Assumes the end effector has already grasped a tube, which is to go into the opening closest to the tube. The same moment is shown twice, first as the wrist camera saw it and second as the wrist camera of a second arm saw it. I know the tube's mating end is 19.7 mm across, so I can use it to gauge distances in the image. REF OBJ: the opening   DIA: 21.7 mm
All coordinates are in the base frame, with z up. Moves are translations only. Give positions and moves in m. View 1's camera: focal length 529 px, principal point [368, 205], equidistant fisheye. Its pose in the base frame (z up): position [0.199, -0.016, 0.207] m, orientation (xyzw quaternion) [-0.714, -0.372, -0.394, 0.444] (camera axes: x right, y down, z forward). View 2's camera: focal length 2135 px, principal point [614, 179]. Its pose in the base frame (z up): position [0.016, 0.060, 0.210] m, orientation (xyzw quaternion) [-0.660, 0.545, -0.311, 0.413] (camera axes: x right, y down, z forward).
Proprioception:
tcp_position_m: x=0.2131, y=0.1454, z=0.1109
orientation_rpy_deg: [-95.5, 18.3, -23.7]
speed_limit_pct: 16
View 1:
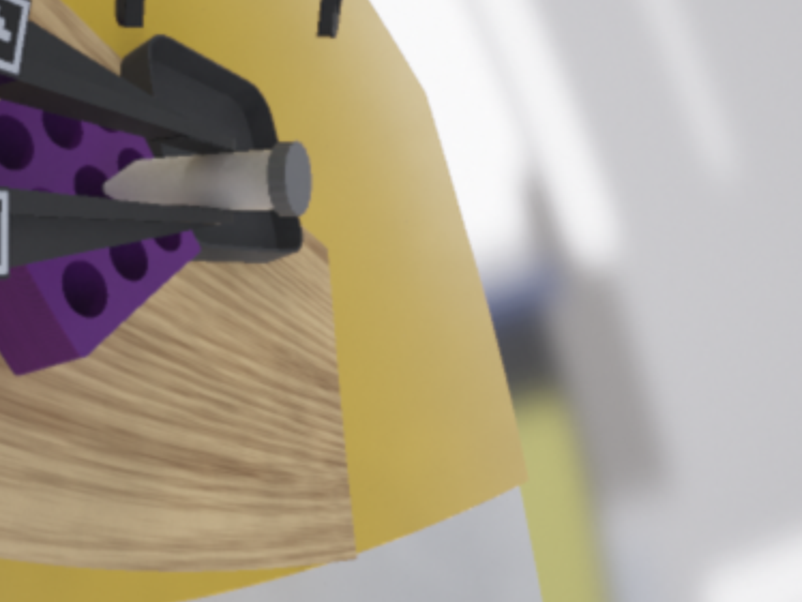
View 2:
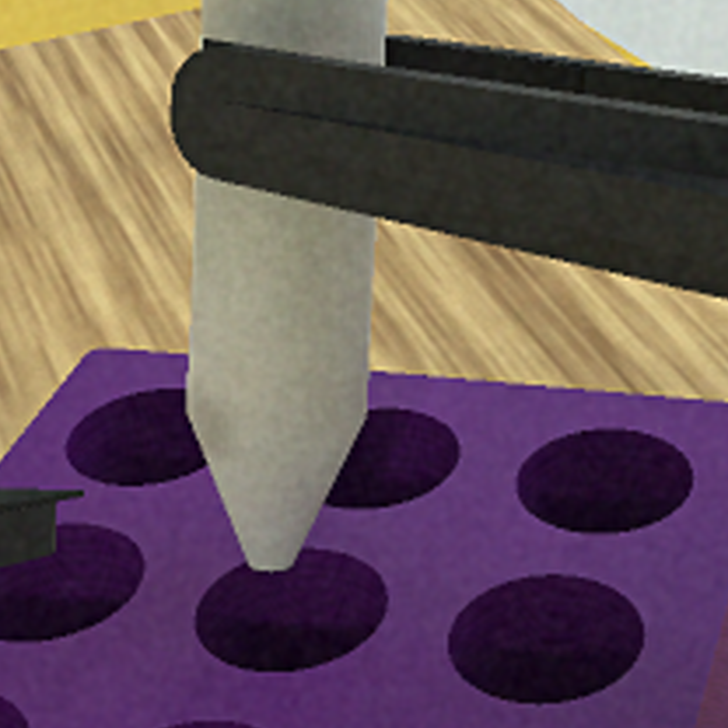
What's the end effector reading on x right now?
0.2131 m

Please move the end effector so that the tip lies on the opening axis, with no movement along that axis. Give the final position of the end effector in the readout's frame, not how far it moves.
x=0.2114, y=0.1428, z=0.1109
